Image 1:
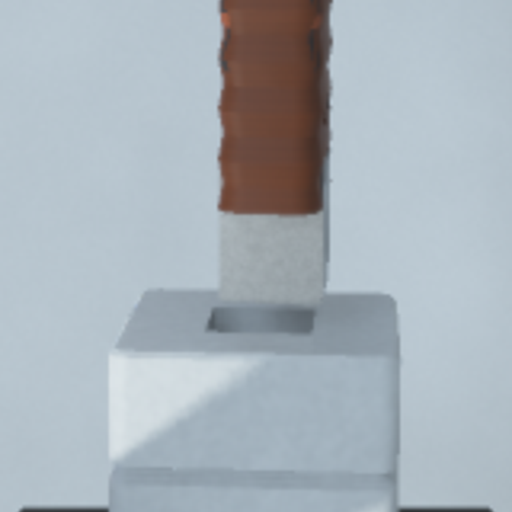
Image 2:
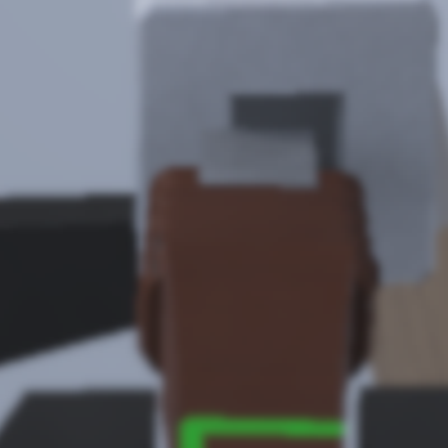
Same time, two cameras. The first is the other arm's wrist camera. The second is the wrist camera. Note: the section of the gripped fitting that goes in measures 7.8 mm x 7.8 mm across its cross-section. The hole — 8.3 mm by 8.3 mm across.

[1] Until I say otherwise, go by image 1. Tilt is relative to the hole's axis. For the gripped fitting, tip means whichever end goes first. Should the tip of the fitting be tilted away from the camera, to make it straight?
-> No
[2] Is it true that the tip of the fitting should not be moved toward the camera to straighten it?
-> No
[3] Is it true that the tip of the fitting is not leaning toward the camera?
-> Yes
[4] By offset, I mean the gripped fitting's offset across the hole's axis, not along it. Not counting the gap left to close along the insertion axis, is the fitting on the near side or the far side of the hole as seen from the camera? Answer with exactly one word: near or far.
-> near
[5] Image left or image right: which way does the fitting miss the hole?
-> Image right
